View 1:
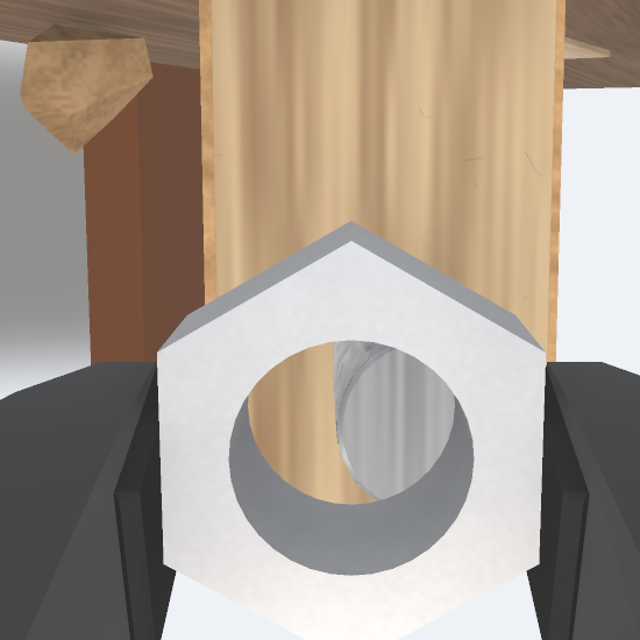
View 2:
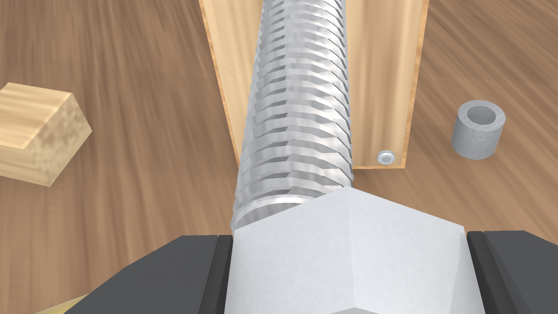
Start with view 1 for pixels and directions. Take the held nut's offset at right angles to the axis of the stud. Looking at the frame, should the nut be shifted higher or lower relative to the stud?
Lower

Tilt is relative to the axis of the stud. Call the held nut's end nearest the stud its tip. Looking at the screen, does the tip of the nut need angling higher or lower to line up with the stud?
Lower

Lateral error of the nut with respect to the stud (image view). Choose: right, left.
Left

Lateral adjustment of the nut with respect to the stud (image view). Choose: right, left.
Right

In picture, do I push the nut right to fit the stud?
Yes
